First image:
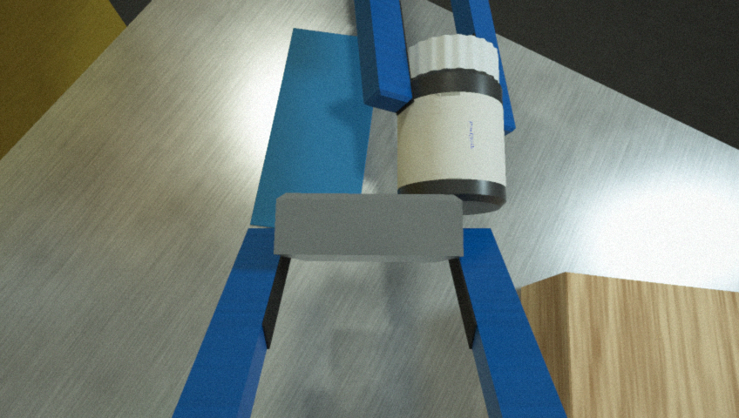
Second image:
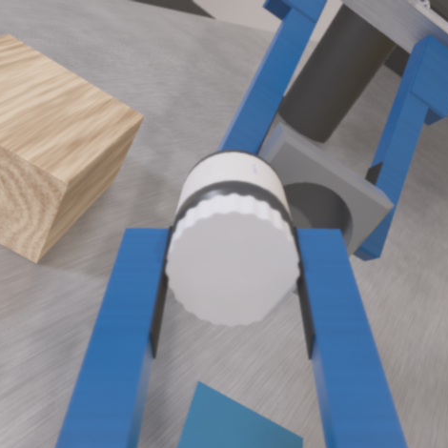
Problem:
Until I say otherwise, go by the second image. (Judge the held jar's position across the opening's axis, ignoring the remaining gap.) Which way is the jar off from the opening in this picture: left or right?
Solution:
left

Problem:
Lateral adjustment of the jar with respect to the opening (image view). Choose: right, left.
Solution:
Right

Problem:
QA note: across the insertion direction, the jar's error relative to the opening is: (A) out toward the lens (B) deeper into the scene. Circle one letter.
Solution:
A

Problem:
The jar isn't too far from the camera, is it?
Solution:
No, it isn't.
